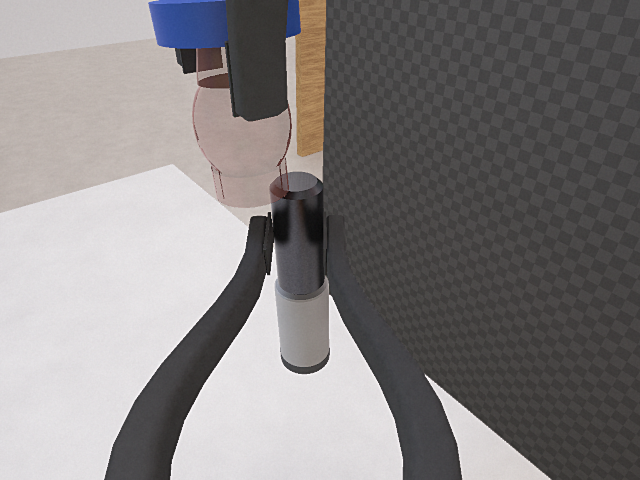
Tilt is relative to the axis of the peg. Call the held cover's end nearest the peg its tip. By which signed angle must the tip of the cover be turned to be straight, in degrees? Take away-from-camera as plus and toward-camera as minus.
+4°
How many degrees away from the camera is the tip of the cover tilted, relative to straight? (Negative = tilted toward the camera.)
-4°
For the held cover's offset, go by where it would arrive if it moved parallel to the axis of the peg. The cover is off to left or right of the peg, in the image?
Left
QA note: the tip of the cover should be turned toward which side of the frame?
Left
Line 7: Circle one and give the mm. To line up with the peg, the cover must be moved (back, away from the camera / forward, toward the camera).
Back, away from the camera, 7.4 mm
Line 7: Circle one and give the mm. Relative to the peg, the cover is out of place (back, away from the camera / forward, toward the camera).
Forward, toward the camera, 7.4 mm
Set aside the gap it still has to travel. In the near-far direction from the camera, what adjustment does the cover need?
Move it farther from the camera.
